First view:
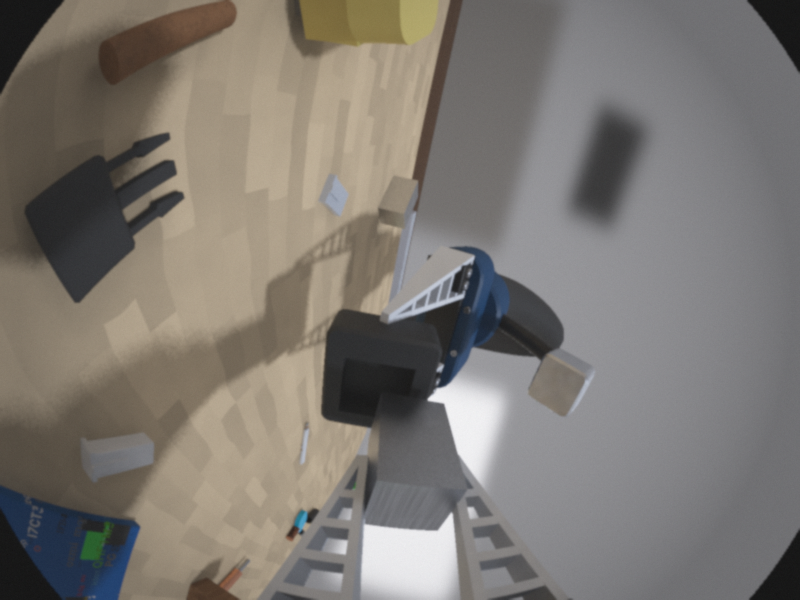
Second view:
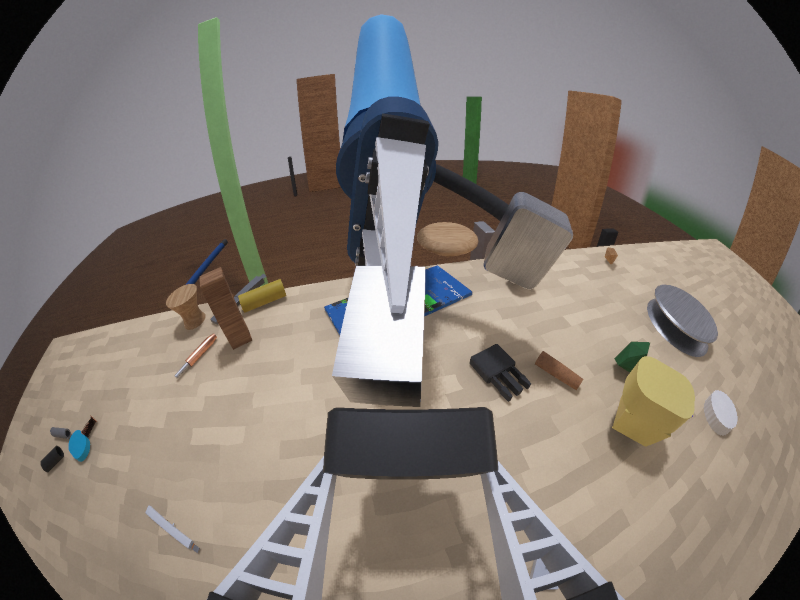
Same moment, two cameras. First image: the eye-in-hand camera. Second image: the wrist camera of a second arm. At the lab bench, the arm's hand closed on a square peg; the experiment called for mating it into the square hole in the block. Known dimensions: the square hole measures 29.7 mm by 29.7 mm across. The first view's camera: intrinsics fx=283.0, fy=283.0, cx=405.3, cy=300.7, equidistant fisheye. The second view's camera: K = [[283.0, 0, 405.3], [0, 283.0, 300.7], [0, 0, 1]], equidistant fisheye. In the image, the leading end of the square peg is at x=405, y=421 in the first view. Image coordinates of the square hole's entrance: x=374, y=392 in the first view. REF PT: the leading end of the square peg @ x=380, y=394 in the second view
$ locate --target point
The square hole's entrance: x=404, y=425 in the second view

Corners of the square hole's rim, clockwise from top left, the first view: x=344, y=357, x=416, y=369, x=402, y=421, x=338, y=410
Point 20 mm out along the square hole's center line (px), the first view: x=371, y=423
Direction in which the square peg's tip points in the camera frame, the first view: [-0.04, -0.27, 0.96]
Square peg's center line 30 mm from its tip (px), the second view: x=389, y=319
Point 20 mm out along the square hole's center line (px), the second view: x=404, y=376
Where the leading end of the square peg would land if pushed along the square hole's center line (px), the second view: x=380, y=415
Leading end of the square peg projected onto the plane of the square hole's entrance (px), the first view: x=404, y=410

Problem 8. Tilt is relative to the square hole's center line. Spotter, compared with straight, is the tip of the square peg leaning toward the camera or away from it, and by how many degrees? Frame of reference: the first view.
Away from the camera, 4°

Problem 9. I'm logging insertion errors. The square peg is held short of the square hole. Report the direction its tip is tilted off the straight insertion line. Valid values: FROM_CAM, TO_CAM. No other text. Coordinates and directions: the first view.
FROM_CAM

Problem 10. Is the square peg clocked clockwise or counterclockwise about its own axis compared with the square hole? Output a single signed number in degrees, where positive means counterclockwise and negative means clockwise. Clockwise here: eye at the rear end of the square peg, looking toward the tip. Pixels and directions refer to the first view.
-4

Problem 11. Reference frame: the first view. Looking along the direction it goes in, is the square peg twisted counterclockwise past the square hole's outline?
No.

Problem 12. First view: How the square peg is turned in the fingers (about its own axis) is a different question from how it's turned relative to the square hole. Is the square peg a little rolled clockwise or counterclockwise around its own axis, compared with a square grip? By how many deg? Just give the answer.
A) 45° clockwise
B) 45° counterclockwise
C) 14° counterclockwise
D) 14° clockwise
D

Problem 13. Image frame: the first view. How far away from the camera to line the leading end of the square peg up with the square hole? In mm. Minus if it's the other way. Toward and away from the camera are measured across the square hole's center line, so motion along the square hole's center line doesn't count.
-10.2

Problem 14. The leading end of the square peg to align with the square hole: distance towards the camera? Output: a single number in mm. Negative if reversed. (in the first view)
+10.2
